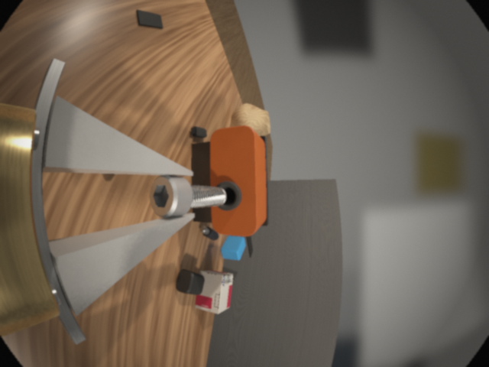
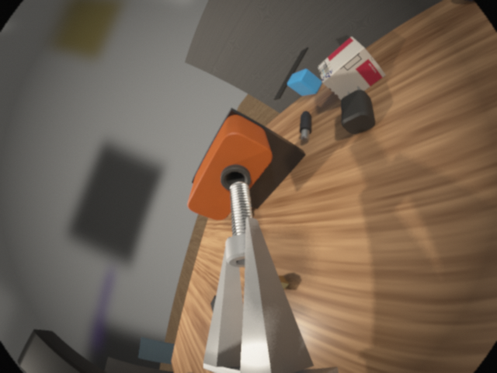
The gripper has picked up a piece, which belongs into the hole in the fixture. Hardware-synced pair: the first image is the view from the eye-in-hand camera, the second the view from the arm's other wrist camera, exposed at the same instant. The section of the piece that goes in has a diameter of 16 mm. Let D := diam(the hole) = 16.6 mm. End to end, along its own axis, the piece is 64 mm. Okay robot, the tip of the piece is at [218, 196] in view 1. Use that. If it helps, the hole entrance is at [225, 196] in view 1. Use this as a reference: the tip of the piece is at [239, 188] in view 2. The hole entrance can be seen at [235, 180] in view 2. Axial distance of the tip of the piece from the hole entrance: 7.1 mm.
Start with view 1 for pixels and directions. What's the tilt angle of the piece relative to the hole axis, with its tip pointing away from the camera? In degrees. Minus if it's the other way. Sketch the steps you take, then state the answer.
If it were straight, the piece would be seen about 26° from end-on
It's seen about 31° from end-on
Its tail end leans 31 - 26 = 5° farther from the camera, so its tip points closer to the camera
=> -5

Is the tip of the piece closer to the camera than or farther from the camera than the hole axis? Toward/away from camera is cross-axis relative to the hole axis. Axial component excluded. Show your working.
View 1: tip at [218, 196], hole at [225, 196]
View 2: tip at [239, 188], hole at [235, 180]
Let g be the gap along the axis, d the offset away from view 1's camera, and s the offset downward in view 1
s ≈ -0.9 mm
In view 1 it looks 6.3 mm out along the axis: 0.4 g + 0.92 d + 0.01 s = 6.3
In view 2 it looks 6.0 mm out along the axis: 0.62 g + 0.25 d - 0.74 s = 6.0
Solving: g = 7.1 mm, d = 3.8 mm
=> farther

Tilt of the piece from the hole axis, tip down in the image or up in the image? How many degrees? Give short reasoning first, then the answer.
Tip at [218, 196]
50 mm back along its center line: [177, 196]
If it were straight, that would be at [183, 202]
The difference has a component of 7.5 px up in the image
At about 1.64 px/mm, that's 7.5 / 1.64 = 4.6 mm
Its tail end leans asin(4.6 / 50) = 5° that way, so its tip points down in the image
=> 5° down
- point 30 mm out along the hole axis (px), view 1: [209, 199]
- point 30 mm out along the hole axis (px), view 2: [235, 206]
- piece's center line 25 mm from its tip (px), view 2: [241, 212]
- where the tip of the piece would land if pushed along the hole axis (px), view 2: [239, 182]
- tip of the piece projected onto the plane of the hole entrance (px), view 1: [221, 195]
